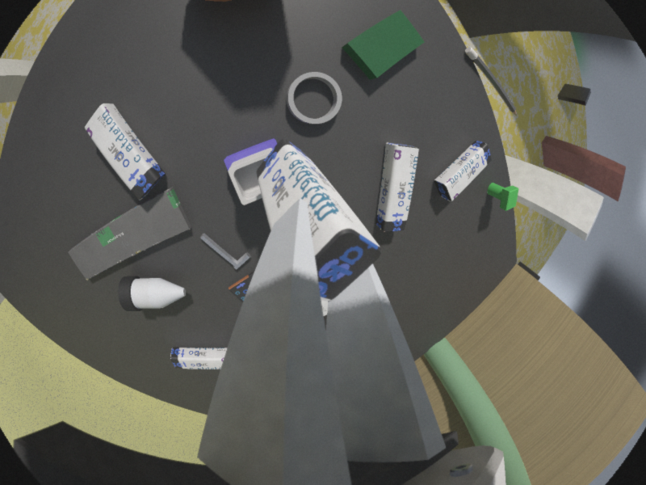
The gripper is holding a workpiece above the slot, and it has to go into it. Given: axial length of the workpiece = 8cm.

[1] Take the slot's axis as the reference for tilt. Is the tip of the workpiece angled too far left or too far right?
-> Too far left

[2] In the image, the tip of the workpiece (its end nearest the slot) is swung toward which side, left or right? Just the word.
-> left

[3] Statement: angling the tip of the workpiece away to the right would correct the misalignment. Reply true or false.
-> true

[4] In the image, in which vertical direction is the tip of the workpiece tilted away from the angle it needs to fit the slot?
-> Up

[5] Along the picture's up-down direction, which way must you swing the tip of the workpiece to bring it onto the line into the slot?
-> Downward

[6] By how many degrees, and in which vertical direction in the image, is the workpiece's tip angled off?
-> 12° up

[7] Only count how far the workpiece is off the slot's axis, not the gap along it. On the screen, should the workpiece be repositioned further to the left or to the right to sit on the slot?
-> It should be repositioned further to the left.

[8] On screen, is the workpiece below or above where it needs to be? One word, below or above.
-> above

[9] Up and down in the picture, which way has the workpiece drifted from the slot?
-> Up

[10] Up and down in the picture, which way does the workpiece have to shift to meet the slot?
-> Down

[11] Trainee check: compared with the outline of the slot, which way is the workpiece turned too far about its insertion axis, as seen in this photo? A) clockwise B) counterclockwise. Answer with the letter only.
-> B
